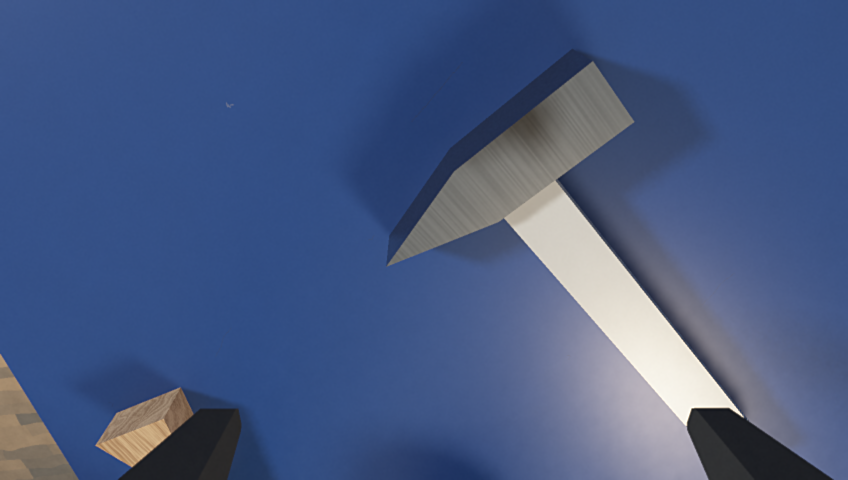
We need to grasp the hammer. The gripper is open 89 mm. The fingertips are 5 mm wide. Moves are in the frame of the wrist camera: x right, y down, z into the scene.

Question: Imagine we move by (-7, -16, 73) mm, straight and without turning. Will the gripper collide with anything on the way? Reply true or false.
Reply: false
